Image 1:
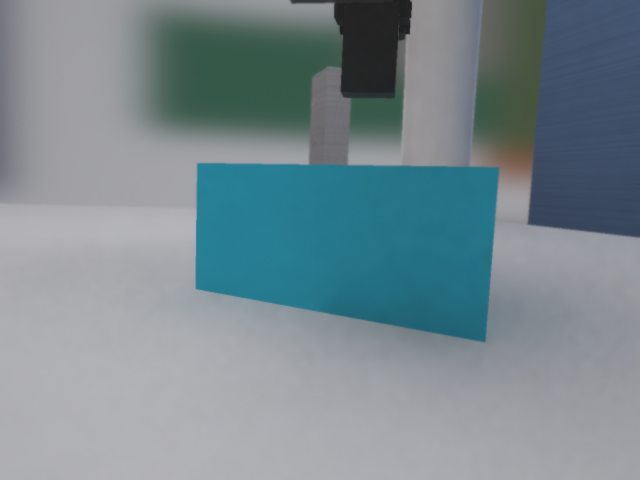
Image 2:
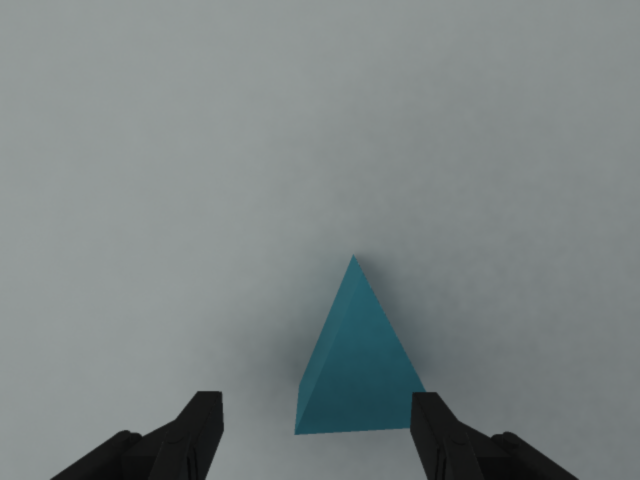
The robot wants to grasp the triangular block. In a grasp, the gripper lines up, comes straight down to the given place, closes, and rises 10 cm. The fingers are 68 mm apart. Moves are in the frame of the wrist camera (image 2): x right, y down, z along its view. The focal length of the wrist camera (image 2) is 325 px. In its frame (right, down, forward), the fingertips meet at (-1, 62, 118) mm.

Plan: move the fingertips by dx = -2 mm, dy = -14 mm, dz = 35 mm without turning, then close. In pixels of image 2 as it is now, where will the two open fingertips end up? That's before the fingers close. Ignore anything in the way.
(241, 340) and (386, 341)

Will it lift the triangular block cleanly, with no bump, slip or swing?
No

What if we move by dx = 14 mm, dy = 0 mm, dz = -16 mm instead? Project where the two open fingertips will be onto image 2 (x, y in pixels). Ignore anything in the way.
(252, 437) and (468, 438)

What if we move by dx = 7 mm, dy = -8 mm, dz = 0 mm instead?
(242, 387) and (430, 388)

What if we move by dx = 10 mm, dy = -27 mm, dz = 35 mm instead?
(266, 314) and (411, 315)

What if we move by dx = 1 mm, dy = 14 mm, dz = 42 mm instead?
(249, 395) and (388, 395)
